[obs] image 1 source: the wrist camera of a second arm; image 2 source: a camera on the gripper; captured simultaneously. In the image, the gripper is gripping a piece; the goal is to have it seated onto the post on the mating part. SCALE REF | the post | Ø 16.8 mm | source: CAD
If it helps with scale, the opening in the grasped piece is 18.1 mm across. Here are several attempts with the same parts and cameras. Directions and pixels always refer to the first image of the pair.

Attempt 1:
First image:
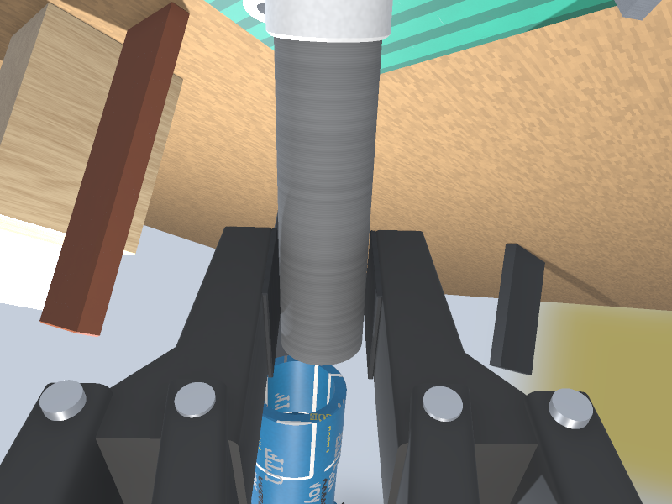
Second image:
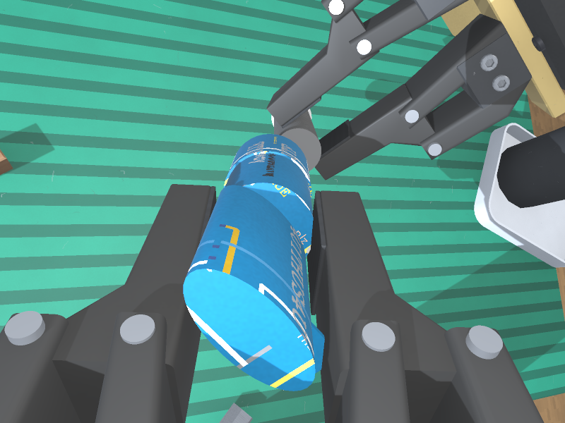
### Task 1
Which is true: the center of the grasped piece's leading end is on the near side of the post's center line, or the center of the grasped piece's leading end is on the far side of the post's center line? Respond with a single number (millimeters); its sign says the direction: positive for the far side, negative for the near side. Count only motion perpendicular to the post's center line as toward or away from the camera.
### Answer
7.9
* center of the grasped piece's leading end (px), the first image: (297, 386)

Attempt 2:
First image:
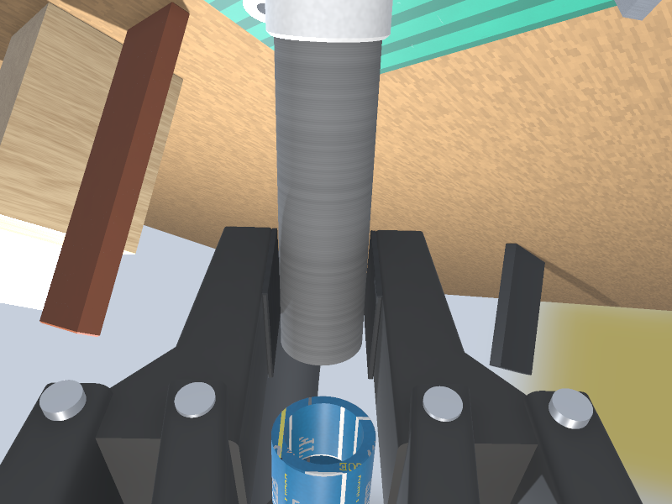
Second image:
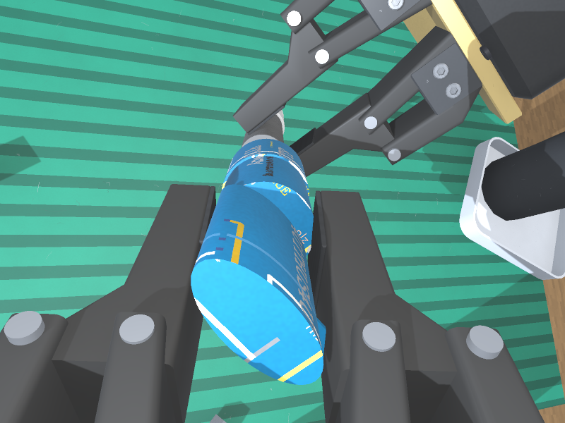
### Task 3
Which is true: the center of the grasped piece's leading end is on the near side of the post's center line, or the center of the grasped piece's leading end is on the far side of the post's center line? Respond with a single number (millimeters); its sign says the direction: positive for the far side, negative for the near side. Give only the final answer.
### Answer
-1.6
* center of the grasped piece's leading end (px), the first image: (323, 431)

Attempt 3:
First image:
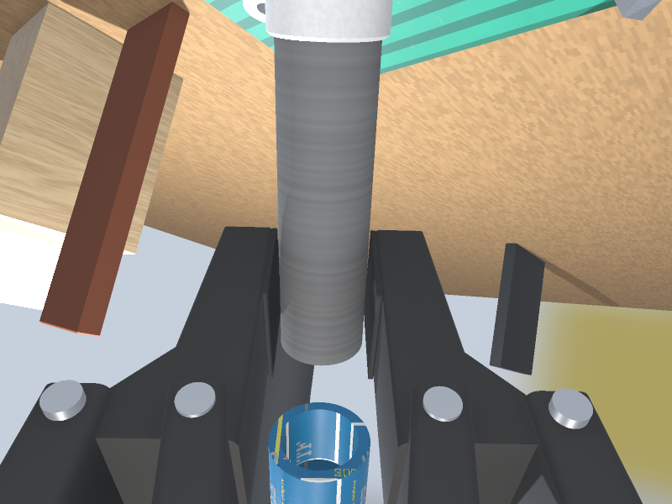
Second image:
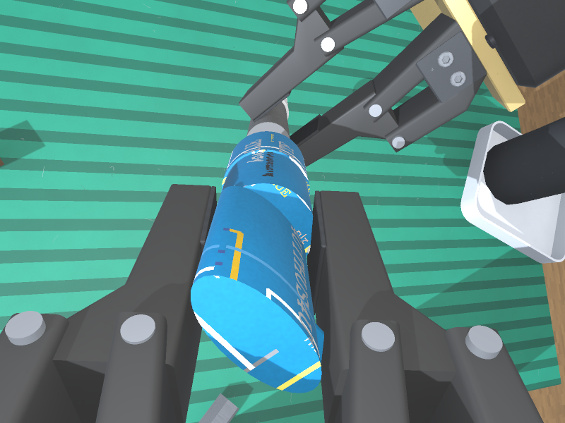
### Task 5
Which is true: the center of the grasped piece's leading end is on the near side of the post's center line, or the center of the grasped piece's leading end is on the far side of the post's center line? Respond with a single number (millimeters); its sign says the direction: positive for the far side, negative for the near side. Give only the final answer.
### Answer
0.0
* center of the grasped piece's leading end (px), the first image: (319, 438)

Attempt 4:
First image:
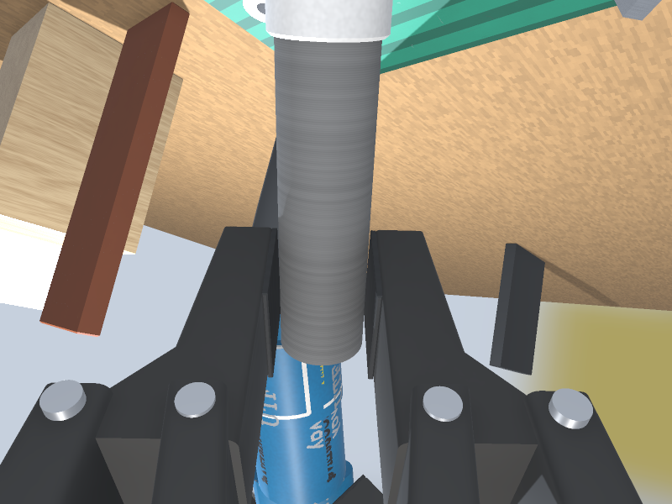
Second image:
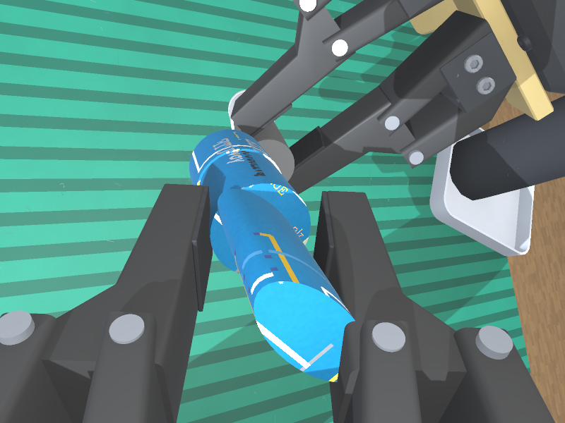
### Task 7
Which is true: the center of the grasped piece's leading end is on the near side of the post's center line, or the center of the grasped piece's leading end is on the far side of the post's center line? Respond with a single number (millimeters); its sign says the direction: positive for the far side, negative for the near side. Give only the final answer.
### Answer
9.7
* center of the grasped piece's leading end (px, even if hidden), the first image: (284, 318)

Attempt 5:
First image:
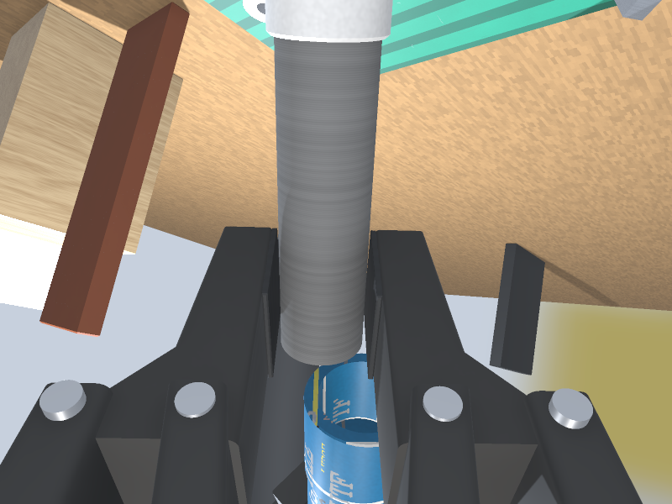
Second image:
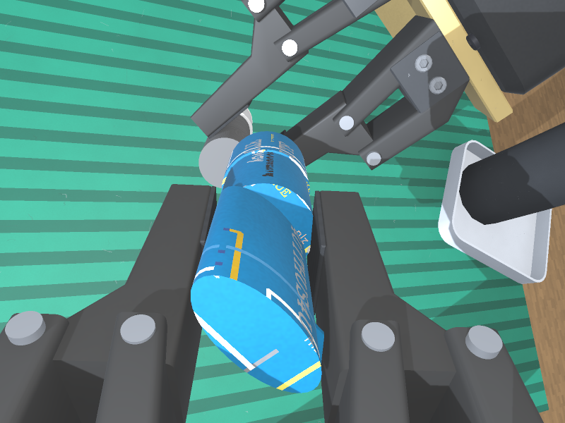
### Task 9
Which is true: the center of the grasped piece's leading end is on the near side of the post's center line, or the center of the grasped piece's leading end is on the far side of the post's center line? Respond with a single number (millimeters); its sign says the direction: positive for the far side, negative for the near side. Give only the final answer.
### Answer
-9.5
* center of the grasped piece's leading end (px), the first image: (364, 394)
